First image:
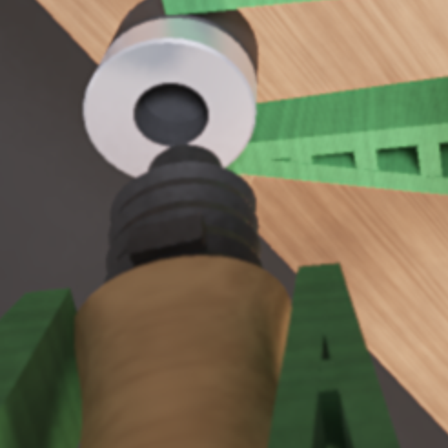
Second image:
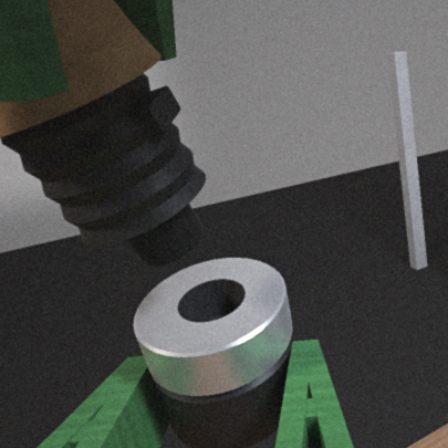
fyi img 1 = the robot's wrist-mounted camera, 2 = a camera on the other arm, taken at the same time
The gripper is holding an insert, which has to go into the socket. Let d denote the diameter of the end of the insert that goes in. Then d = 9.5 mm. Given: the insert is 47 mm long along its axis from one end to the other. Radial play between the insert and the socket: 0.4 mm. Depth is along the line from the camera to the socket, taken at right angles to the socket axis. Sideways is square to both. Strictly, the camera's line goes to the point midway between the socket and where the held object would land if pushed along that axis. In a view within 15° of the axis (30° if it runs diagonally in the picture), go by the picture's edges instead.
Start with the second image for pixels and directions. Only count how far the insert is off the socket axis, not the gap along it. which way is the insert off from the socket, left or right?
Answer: left

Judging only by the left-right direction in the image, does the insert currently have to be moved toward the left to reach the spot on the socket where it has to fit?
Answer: No

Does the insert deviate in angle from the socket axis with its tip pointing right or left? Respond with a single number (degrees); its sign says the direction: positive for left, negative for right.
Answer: -15

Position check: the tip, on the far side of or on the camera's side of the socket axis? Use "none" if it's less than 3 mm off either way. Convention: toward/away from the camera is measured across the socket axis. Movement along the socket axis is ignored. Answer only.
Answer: none

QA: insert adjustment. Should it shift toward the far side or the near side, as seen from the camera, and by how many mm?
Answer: Far side, 1.9 mm
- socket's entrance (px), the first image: (171,115)
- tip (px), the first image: (185,169)
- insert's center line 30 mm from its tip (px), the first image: (186,376)
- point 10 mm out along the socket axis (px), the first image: (162,149)
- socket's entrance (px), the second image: (212,299)
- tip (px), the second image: (174,244)
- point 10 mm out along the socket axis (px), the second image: (197,248)
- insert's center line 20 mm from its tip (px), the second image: (88,122)
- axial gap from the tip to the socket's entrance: 12.8 mm
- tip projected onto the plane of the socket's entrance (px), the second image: (195,312)
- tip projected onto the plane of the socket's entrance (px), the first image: (194,123)
